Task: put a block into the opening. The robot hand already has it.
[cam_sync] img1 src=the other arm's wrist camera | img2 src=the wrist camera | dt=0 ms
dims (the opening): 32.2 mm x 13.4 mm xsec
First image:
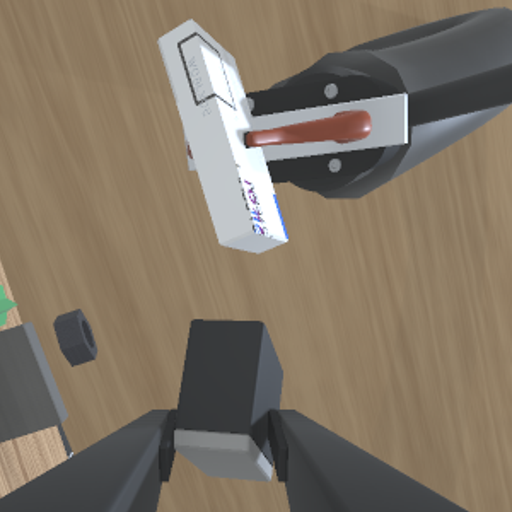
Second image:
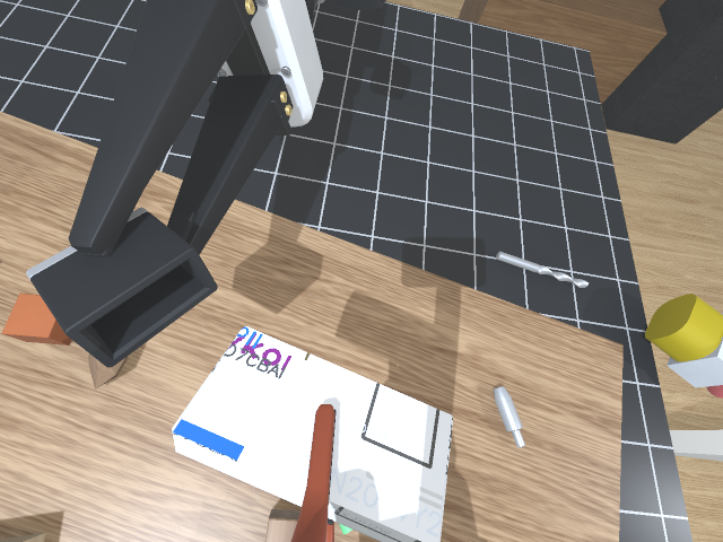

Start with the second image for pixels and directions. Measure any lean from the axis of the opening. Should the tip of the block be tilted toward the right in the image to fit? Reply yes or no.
yes

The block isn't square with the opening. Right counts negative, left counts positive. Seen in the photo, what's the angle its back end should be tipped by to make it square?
21°

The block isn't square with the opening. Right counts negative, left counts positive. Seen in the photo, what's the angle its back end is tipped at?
-21°

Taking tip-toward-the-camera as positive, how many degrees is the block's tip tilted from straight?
22 degrees

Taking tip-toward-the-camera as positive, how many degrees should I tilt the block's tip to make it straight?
-22 degrees

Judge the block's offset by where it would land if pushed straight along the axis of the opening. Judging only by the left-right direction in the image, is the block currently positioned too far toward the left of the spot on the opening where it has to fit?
Yes

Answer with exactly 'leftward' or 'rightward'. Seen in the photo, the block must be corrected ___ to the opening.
rightward

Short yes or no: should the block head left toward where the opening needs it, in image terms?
No
